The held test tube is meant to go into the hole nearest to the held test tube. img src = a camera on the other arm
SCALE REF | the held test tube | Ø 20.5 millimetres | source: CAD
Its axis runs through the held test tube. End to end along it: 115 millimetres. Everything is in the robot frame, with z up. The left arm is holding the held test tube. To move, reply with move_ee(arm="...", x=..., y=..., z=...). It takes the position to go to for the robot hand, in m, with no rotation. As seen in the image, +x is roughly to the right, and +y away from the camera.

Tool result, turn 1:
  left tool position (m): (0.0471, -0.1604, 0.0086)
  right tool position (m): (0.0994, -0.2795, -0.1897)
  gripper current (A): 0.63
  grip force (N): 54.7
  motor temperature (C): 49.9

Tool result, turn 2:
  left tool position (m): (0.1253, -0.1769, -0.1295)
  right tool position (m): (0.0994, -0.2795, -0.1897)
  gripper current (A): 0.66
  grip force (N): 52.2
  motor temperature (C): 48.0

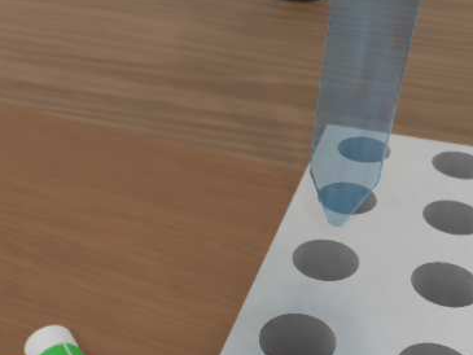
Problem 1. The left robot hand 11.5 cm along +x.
move_ee(arm="left", x=0.2403, y=-0.1769, z=-0.1295)
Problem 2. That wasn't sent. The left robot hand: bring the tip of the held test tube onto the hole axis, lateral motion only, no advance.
move_ee(arm="left", x=0.1235, y=-0.1773, z=-0.1295)
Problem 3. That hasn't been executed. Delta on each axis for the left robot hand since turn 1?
(0.0782, -0.0165, -0.1381)
